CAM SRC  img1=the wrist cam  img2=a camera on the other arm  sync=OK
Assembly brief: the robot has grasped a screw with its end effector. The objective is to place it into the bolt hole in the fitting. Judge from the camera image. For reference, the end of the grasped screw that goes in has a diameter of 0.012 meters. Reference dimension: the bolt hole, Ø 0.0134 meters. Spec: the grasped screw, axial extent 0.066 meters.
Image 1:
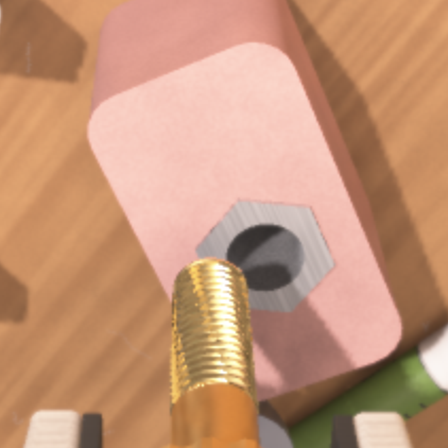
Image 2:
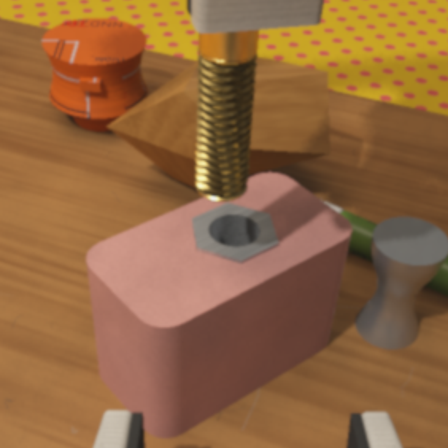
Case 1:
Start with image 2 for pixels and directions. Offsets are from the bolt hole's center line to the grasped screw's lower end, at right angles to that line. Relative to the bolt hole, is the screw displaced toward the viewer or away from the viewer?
Toward the viewer
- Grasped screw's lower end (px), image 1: [210, 289]
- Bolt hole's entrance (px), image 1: [265, 258]
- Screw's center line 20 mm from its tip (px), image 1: [212, 363]
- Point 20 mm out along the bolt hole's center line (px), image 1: [272, 322]
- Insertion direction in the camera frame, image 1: [0.01, -0.51, 0.86]
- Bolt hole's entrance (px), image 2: [234, 230]
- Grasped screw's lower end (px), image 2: [221, 187]
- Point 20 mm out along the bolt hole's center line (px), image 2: [238, 163]
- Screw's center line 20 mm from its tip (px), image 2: [225, 107]
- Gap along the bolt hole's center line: 21 mm
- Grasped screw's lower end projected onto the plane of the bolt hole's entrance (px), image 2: [218, 258]
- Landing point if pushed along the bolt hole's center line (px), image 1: [207, 222]
